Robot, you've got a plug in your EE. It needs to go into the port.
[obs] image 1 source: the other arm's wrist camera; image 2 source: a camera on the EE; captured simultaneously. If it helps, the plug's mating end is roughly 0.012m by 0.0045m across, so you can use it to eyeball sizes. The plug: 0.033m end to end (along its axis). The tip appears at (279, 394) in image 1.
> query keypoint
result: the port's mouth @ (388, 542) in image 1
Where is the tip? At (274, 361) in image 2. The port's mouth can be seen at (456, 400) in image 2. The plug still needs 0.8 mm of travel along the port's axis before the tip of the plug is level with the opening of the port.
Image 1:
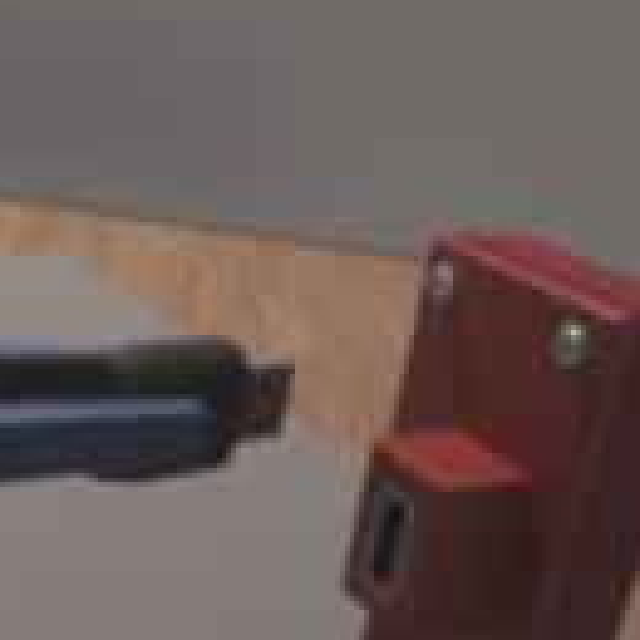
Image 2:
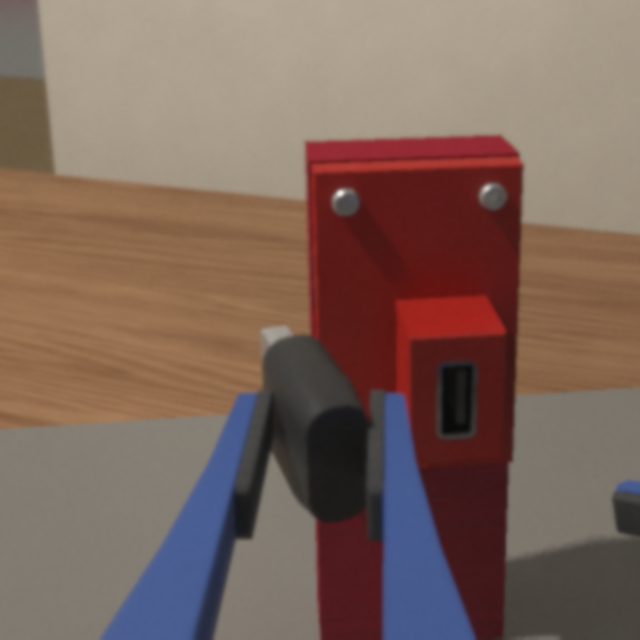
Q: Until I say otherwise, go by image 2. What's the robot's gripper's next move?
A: Tilt the plug's tail end 14° left, pivoting on its tip. Move the plug 27.4 mm right and 14.6 mm away from the camera. Then guide it straight in.
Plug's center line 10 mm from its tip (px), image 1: (230, 401)
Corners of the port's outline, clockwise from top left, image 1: (386, 490), (410, 508), (390, 593), (367, 574)
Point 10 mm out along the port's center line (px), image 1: (327, 551)
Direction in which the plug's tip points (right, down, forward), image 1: [0.68, -0.15, 0.72]
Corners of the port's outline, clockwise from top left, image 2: (441, 366), (473, 364), (471, 433), (440, 435)
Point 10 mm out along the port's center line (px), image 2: (469, 431)
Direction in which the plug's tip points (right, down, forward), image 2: [-0.33, -0.21, 0.92]
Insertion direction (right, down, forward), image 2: [-0.11, -0.27, 0.96]
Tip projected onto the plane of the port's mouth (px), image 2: (274, 359)
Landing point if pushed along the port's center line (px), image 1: (283, 394)
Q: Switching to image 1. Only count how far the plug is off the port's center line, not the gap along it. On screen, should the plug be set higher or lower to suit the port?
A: lower
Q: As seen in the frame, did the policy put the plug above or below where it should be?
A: Above
